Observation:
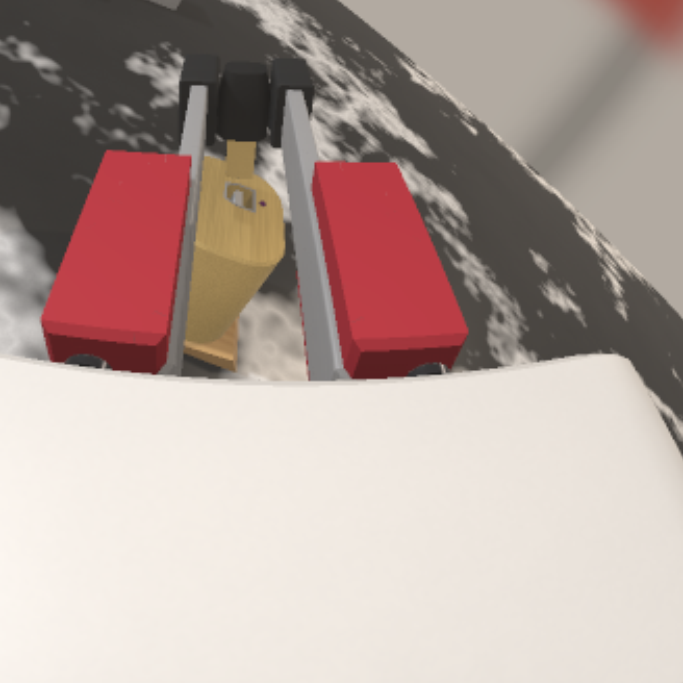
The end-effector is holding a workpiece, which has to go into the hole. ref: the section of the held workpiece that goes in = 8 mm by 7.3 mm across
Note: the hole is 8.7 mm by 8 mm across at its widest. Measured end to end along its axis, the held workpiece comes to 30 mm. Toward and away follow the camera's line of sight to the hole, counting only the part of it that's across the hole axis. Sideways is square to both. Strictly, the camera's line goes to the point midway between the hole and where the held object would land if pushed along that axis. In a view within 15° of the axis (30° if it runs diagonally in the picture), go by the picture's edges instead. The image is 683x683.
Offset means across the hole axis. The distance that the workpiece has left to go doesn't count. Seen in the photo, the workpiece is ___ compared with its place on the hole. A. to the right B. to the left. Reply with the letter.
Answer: B
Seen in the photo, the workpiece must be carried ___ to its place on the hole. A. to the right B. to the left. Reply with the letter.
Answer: A
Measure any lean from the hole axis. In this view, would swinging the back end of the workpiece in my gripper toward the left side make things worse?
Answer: Yes
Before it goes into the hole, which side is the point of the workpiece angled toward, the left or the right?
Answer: It's angled toward the right.
